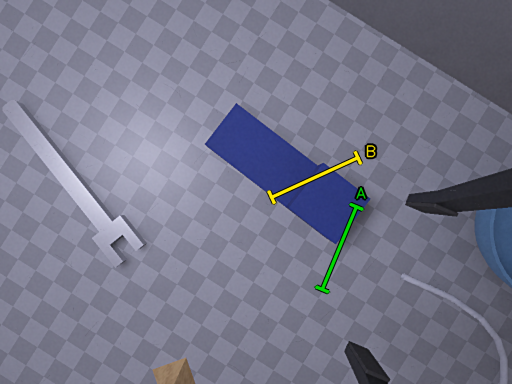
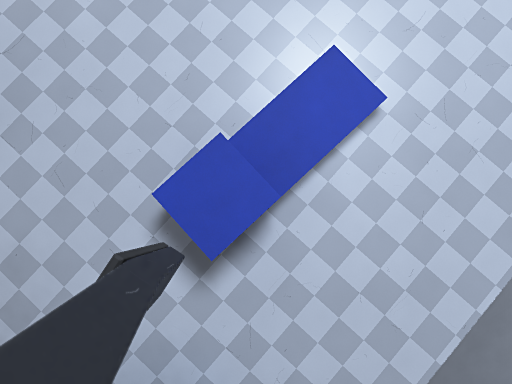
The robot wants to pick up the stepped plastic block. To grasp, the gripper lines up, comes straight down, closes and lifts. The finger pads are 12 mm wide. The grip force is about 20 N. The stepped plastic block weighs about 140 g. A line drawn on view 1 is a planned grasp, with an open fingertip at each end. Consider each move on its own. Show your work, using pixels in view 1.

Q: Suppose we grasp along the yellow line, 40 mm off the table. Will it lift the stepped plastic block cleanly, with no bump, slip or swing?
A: Open fingertips: [271, 197] and [357, 157]
Way in: clear.
Between the pads: nothing. They close 3 mm short of it.
Answer: No

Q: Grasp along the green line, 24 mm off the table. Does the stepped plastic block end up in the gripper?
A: Open fingertips: [322, 289] and [356, 206]
Way in: a finger hits the stepped plastic block at [356, 203].
Answer: No.
